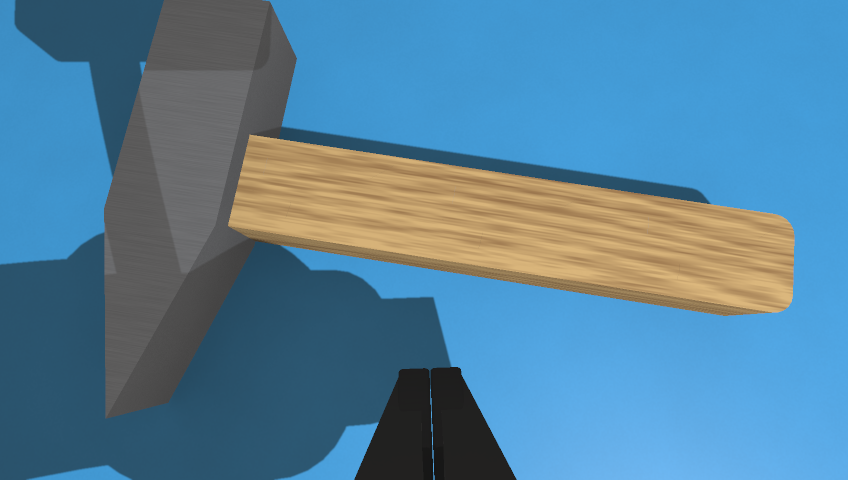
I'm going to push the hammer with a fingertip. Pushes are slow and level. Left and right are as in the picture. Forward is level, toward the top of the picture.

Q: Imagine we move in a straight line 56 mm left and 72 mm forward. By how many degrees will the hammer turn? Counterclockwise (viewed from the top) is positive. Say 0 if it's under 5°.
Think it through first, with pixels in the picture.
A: The push goes from (430, 388) to (244, 139).
In the picture, it goes mostly up.
The center of mass is at (226, 171). Projected to the push's height, it's at (219, 166).
The push's line passes right of the center of mass.
Pushing up, right of the center of mass, turns it counterclockwise.
Answer: 24
